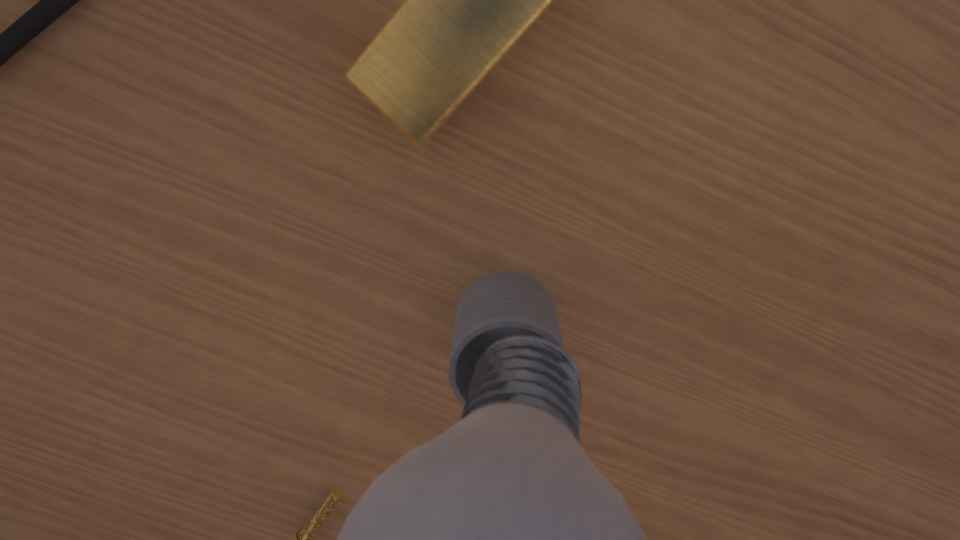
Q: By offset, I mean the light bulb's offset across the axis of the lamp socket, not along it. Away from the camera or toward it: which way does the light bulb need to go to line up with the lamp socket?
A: away

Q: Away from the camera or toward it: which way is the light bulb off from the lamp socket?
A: toward

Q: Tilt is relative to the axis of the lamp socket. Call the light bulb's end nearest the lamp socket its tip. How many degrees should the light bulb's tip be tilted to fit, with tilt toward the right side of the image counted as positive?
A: -9°

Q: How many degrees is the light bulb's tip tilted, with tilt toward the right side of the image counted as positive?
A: 9°

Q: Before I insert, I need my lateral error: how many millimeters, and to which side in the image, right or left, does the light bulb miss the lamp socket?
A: 5 mm, right

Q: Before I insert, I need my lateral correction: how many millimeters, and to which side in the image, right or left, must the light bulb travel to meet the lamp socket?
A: 5 mm, left

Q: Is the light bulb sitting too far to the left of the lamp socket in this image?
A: No

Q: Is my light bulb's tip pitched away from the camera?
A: No.

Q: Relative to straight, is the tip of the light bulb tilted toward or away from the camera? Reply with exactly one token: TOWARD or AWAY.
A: TOWARD

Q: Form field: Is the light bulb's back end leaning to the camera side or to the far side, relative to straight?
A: The back end leans 3° to the far side.
